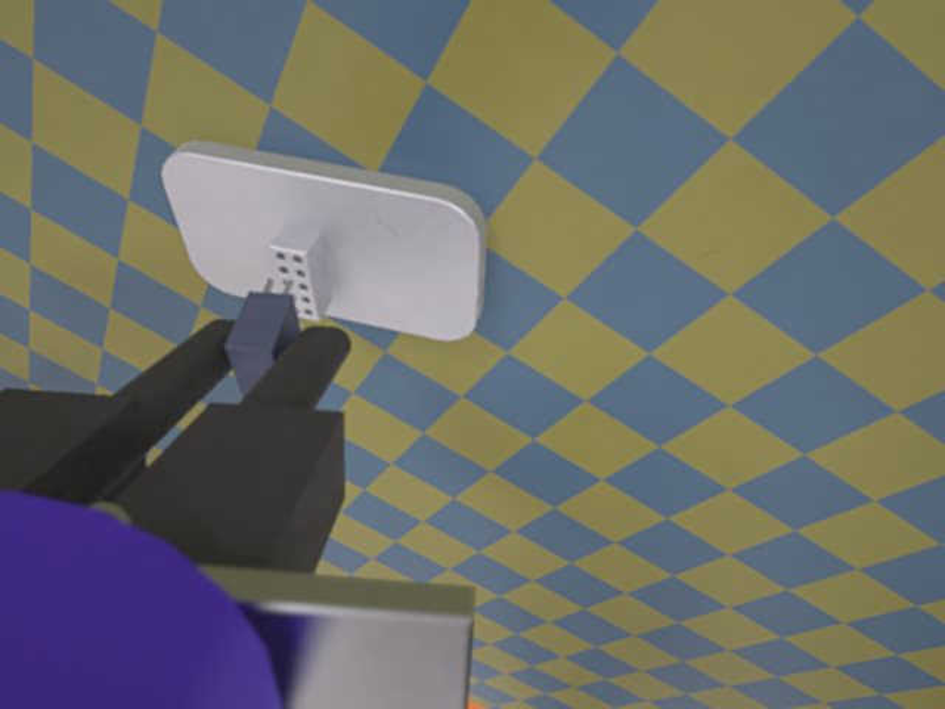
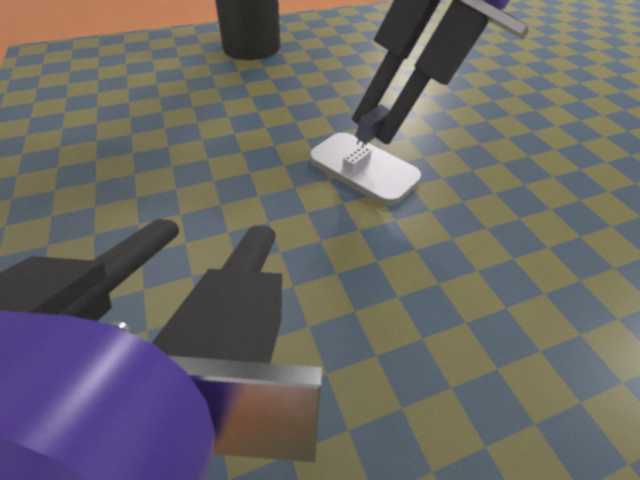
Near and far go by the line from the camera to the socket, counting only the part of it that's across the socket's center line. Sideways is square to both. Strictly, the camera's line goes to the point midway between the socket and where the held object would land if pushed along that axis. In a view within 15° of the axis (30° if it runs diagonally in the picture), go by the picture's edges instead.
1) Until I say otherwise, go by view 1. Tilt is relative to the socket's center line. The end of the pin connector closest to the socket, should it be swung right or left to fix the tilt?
It should be swung right.
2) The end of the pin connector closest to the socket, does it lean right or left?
It leans left.
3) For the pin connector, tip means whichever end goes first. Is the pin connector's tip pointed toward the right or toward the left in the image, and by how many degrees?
Toward the left, 10°
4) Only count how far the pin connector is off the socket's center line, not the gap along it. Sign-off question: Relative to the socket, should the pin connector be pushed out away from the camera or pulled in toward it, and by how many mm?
Out away from the camera, 6.4 mm
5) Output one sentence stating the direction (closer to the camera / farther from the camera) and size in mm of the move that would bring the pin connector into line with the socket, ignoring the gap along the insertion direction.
Move it 6.4 mm farther from the camera.
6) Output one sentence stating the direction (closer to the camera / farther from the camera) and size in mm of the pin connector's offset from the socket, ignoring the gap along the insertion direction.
The pin connector is 6.4 mm closer to the camera.
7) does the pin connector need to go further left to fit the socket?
yes
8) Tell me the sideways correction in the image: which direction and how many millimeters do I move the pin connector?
Left, 2.0 mm
